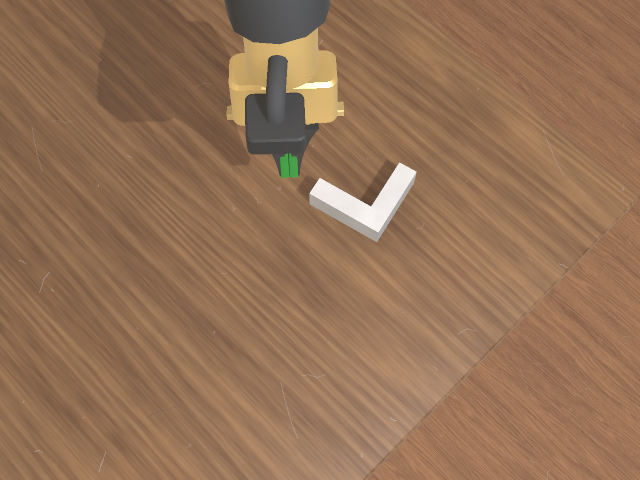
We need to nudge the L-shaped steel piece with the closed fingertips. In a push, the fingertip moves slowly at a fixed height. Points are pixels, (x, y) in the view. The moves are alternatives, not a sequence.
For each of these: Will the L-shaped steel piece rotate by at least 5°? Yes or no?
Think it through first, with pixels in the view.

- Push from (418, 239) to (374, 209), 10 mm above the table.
Center of mass: (366, 203)
Looking along the push, its line passes 1 mm right of the center of mass.
That leaves almost no lever to turn it.
Answer: No

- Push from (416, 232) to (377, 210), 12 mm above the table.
Center of mass: (366, 203)
The line of the push goes through the center of mass.
That leaves almost no lever to turn it.
Answer: No
